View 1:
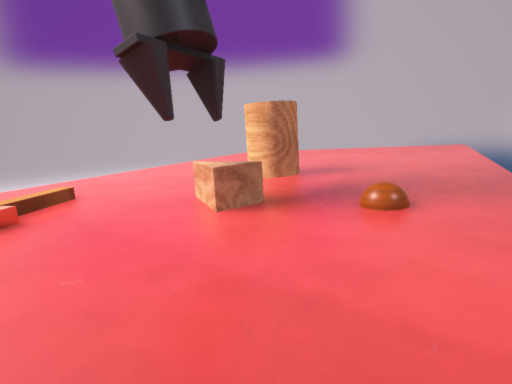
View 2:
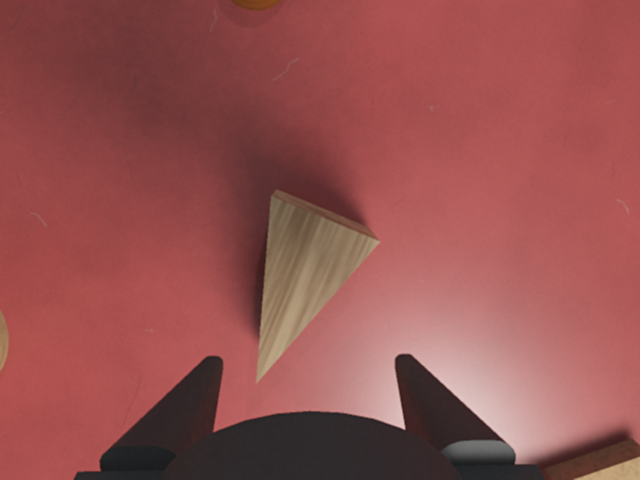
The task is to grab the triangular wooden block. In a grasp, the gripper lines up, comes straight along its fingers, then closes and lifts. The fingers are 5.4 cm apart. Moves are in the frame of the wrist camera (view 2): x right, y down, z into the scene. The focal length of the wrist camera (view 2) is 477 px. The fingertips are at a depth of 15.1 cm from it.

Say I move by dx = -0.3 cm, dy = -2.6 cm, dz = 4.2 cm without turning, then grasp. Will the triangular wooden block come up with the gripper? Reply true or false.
true

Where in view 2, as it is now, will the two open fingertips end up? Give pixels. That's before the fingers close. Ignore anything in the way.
(236, 272) and (370, 271)

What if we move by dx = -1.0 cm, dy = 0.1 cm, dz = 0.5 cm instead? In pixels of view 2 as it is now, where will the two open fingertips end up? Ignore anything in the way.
(194, 363) and (360, 361)

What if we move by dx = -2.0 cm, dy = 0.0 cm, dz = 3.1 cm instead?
(187, 342) and (329, 340)

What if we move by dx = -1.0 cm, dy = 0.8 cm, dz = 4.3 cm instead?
(220, 354) and (353, 353)

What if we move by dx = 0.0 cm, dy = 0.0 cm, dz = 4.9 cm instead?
(247, 332) and (376, 331)

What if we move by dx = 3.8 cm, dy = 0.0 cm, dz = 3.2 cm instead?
(340, 341) and (480, 340)

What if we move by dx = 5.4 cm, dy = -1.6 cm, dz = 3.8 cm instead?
(379, 297) and (515, 296)

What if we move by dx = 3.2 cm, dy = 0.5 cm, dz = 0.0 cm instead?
(325, 380) and (495, 378)
